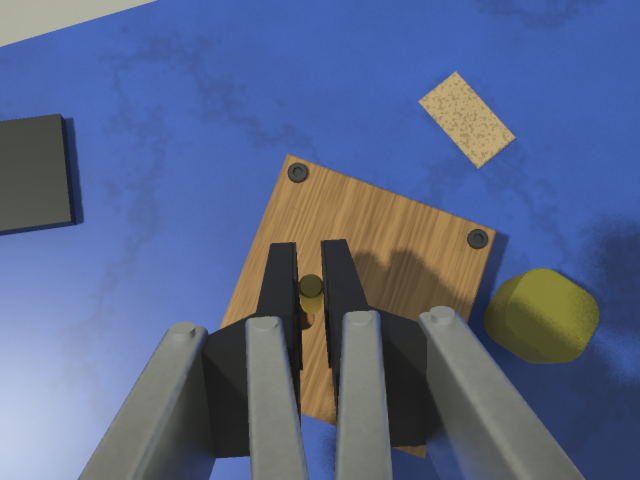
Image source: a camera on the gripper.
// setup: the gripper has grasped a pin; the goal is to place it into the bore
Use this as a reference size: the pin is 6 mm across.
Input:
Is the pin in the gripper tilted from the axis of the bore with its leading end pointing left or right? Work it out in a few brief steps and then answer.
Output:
Leading end at [311, 303]
30 mm back along its center line: [310, 286]
If it were straight, that would be at [318, 291]
The difference has a component of 7.7 px left
At about 4.15 px/mm, that's 7.7 / 4.15 = 1.9 mm
Its top leans asin(1.9 / 30) = 4° that way, so its leading end points right
So: right
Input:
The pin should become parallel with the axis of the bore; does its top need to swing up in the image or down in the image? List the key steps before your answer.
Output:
Leading end at [311, 303]
30 mm back along its center line: [310, 286]
If it were straight, that would be at [318, 291]
The difference has a component of 5.2 px up in the image
At about 4.13 px/mm, that's 5.2 / 4.13 = 1.3 mm
Its top leans asin(1.3 / 30) = 2° that way, so its leading end points down in the image
So: down
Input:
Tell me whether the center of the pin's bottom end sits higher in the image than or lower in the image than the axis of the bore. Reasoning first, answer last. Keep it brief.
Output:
Leading end at [311, 303], bore at [302, 317]
Gap along the axis ≈ 26.5 mm
Pushed straight in, it lands at [307, 311]
Its miss has a component of 5.5 px up in the image
Scale that way ≈ 3.14 px/mm
Offset = 5.5 / 3.14 = 1.8 mm
So: higher
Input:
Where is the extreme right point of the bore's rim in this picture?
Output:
[315, 317]
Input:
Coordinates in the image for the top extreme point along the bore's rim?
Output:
[302, 304]
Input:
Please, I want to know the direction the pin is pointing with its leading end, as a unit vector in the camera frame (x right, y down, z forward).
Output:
[0.00, 0.23, 0.97]
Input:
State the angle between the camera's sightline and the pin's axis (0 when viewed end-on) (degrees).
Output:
8
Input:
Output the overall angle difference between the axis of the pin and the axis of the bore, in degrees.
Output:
4
